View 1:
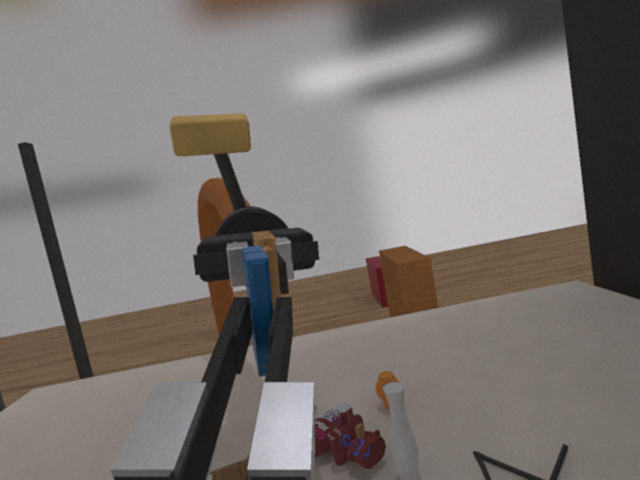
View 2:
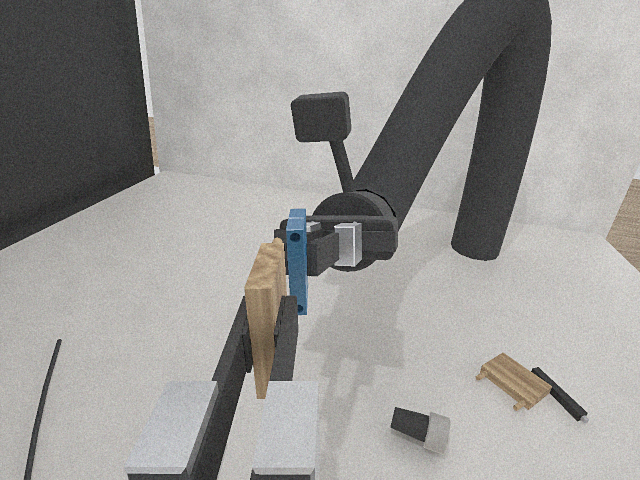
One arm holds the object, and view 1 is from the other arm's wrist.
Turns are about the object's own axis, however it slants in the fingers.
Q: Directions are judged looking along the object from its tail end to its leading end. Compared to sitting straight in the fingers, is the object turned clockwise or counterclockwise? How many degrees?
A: 0.0°
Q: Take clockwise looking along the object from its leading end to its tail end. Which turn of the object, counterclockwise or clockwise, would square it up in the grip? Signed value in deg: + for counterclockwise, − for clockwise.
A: 0.0
